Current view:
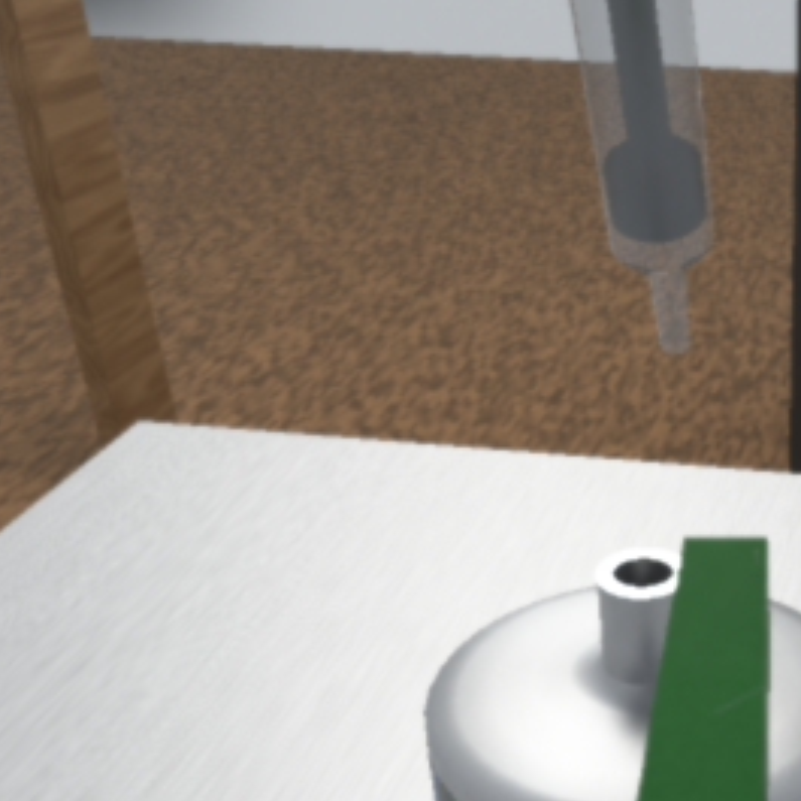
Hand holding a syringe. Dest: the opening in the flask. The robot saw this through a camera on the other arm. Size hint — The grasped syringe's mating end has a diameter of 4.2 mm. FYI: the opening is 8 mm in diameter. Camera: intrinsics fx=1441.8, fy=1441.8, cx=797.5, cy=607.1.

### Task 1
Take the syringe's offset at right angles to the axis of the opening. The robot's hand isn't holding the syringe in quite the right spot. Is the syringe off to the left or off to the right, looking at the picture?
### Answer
It's off to the right.
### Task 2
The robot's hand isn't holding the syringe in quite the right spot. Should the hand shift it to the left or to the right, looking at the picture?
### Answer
It should shift it to the left.
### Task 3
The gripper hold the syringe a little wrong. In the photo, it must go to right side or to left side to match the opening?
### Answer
Left side
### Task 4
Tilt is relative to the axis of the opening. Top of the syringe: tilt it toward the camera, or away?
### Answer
Away
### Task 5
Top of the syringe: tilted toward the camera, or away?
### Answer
Toward
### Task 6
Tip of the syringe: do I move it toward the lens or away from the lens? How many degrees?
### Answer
Toward the lens, 21°
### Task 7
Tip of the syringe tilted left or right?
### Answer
Right
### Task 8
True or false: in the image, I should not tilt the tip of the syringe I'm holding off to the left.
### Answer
False
